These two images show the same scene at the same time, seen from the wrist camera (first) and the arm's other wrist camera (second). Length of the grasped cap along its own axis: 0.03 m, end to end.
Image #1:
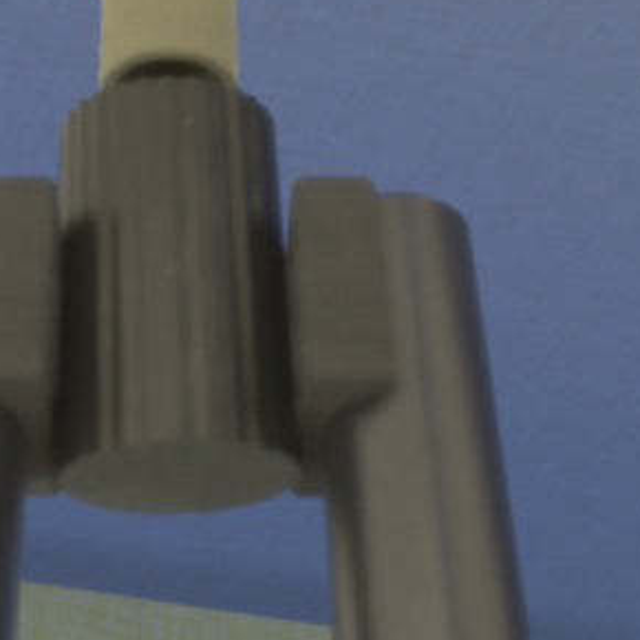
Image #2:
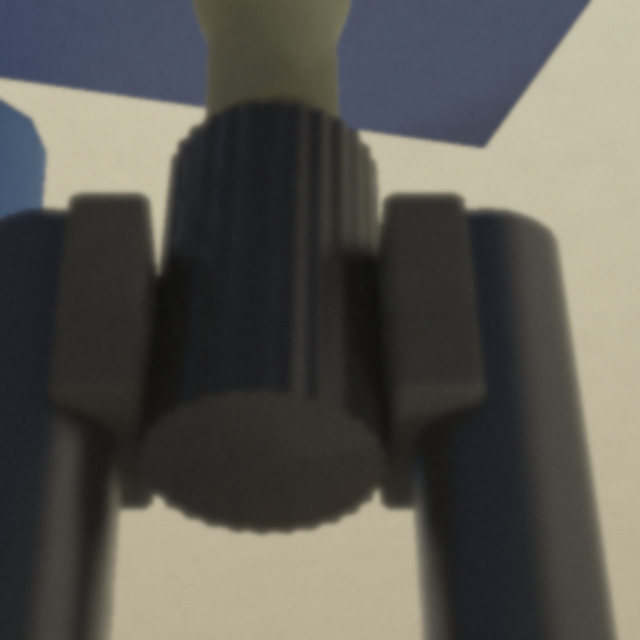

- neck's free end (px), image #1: (168, 95)
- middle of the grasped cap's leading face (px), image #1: (167, 133)
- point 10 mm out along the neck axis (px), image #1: (168, 187)
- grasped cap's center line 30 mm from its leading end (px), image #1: (179, 477)
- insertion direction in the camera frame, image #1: [0.00, -0.76, 0.65]
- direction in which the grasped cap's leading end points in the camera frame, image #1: [-0.03, -0.84, 0.54]
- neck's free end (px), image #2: (272, 137)
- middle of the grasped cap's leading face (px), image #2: (273, 176)
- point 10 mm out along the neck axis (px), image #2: (272, 228)
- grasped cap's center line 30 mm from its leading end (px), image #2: (262, 464)
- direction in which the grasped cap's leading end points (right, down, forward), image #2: [0.03, -0.66, 0.75]
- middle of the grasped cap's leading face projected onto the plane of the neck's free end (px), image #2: (273, 138)
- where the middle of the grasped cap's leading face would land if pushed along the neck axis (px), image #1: (167, 94)

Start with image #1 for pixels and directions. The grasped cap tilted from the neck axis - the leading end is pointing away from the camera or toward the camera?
toward

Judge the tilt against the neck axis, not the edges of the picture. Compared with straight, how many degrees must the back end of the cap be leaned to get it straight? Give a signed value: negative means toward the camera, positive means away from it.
-8°

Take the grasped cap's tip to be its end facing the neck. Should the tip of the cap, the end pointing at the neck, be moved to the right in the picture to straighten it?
Yes

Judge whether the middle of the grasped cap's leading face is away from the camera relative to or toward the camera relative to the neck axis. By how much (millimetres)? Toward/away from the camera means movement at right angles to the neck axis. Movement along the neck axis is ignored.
toward, 0.1 mm

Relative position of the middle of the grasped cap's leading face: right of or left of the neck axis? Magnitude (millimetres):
left, 0.1 mm
